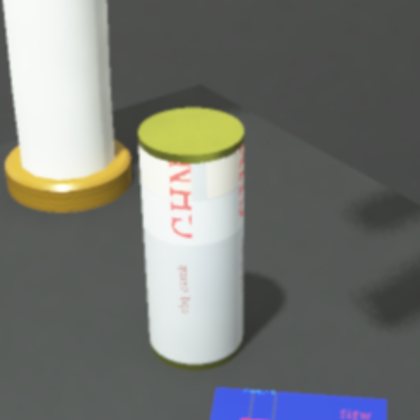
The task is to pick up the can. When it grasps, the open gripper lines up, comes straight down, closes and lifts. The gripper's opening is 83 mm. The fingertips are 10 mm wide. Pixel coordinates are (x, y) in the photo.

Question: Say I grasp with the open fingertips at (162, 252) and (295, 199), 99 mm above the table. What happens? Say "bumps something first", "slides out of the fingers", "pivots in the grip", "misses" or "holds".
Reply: misses
